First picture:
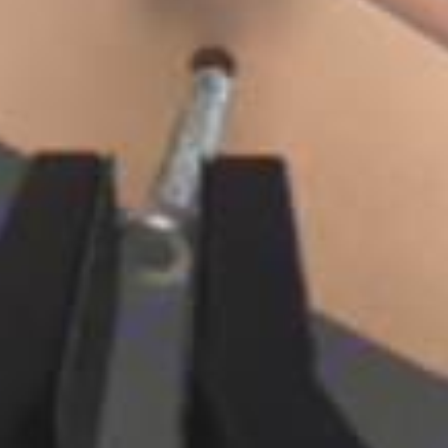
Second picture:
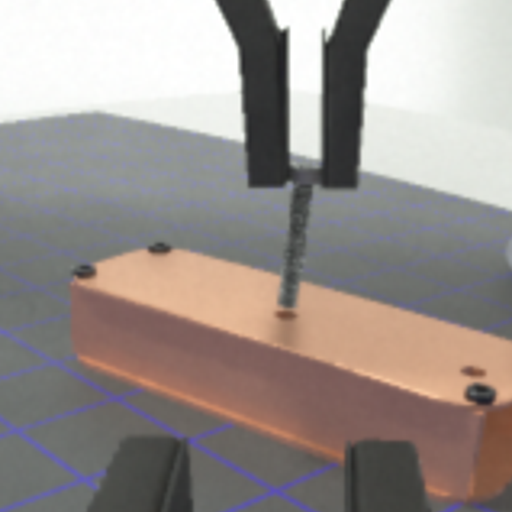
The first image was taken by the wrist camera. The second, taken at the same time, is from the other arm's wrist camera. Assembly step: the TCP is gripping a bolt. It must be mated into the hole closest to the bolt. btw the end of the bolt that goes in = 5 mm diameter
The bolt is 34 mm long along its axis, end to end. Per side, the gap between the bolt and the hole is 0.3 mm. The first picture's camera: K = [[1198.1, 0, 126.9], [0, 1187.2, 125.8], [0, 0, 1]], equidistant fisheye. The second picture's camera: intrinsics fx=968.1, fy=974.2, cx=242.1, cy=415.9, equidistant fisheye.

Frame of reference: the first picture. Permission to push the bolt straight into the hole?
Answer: Not yet. Tilt the bolt's tail end 4 deg right, pivoting on its tip. Move the bolt 1.7 mm towards the camera. Then push it straight in.
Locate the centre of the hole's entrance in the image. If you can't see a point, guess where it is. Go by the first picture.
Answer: (213, 68)
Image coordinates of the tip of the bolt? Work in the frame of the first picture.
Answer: (212, 87)
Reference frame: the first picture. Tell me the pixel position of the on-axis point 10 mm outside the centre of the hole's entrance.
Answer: (205, 108)
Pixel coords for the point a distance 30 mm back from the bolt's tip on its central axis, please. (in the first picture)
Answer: (162, 232)
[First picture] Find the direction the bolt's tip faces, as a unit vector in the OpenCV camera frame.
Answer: [0.22, -0.49, 0.84]
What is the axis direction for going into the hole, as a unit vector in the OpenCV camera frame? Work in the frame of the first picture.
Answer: [0.15, -0.49, 0.86]
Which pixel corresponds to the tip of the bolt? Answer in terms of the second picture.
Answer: (286, 306)
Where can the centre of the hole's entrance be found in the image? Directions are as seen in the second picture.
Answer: (286, 314)
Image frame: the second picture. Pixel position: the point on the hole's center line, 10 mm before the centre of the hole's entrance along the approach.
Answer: (288, 273)
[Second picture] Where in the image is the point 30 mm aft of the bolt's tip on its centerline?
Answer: (303, 180)
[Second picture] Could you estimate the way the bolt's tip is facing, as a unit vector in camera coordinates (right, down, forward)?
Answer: [-0.11, 0.89, 0.44]
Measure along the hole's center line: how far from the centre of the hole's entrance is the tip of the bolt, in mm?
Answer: 1.5 mm
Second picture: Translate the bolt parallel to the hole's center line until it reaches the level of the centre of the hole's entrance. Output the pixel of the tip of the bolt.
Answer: (286, 312)
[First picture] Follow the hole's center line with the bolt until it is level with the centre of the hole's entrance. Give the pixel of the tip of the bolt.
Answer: (213, 80)
